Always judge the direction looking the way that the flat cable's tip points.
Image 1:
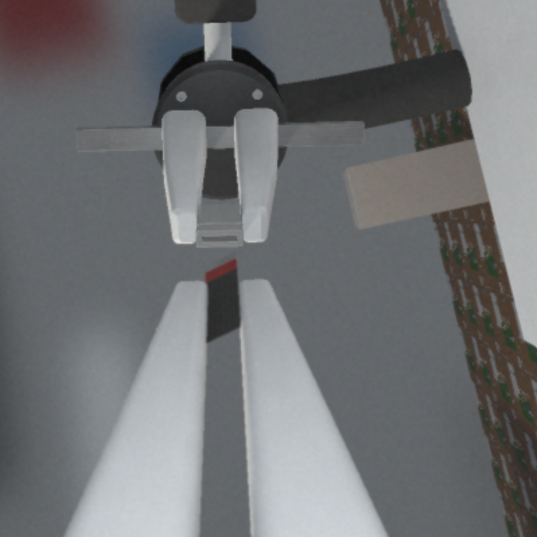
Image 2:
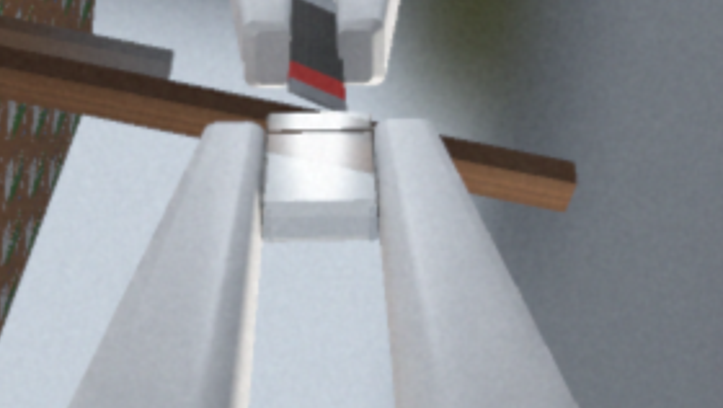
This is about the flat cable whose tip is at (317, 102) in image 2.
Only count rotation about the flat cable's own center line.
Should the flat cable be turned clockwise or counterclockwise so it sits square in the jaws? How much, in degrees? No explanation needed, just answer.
clockwise, 26 degrees
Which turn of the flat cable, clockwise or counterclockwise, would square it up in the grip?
clockwise
